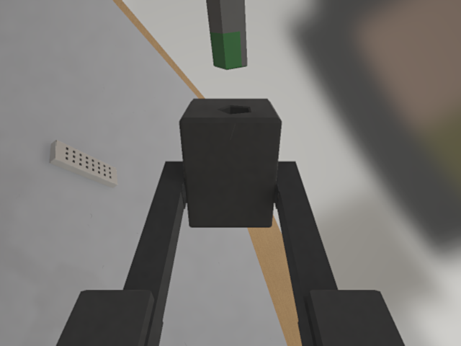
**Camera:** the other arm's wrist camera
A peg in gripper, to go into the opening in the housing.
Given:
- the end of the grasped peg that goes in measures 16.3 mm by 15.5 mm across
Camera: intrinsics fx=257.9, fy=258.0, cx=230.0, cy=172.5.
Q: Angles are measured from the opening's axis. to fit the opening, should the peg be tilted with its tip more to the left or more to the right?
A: left
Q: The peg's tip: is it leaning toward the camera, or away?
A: away
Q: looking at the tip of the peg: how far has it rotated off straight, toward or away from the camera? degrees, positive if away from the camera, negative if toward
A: +8°
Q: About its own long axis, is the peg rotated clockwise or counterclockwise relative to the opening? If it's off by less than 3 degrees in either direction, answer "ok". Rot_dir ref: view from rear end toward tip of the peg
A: ok
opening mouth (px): (235, 109)
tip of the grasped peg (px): (232, 65)
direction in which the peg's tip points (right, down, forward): [0.08, 0.81, 0.59]
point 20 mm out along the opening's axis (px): (235, 67)
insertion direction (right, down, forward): [0.00, 0.88, 0.47]
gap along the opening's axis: 21 mm
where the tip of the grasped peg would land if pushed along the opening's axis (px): (231, 111)
